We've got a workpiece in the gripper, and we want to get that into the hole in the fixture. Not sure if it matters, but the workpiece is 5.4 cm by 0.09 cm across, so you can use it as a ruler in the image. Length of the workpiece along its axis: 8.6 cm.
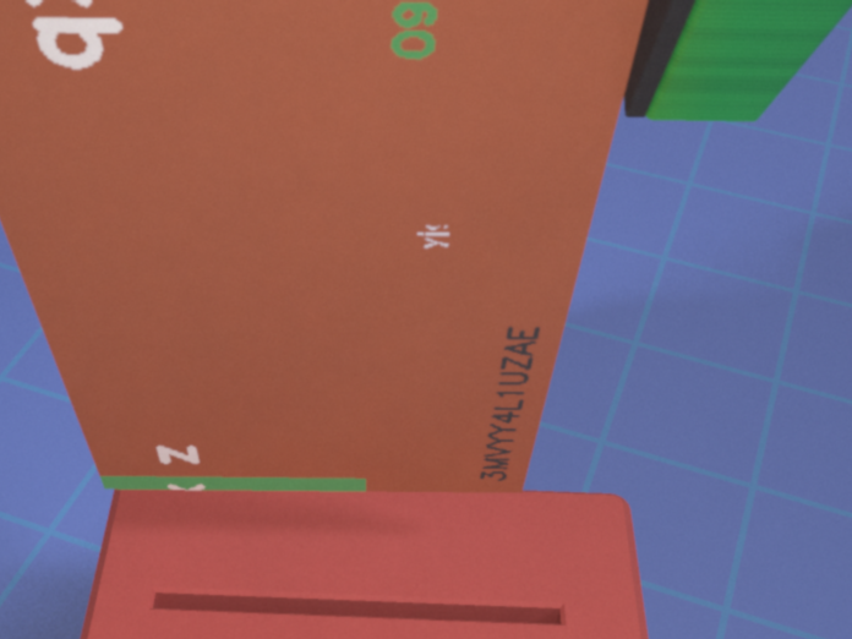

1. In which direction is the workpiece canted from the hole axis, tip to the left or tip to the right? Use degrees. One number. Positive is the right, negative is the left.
+1
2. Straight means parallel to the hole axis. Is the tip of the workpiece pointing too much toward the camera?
No
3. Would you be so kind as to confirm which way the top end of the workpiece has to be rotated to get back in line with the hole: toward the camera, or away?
Away
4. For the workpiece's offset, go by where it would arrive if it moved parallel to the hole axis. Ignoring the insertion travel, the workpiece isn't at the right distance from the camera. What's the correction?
Bring it closer to the camera.
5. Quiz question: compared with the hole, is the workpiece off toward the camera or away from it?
Away from it
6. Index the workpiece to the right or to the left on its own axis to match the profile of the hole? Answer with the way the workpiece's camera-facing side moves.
left
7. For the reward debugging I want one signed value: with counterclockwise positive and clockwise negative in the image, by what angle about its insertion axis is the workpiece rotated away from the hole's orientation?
2°
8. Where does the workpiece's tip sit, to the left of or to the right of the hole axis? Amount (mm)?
6 mm left
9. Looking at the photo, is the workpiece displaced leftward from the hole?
Yes
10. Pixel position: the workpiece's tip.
(313, 488)
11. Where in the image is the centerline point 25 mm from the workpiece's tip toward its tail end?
(306, 375)
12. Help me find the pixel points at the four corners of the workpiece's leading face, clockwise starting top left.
(116, 484), (510, 487), (511, 493), (115, 490)
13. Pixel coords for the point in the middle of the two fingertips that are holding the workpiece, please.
(287, 47)
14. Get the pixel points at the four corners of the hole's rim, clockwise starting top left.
(155, 590), (560, 606), (561, 621), (152, 605)
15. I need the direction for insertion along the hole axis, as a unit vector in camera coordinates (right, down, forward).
[-0.02, 0.63, 0.78]
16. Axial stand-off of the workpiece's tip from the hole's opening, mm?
16 mm
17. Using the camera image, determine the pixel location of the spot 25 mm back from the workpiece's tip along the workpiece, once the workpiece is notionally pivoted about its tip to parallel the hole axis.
(308, 352)
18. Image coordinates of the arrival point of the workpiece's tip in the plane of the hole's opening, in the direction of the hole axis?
(316, 556)
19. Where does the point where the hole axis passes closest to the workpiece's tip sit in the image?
(357, 539)
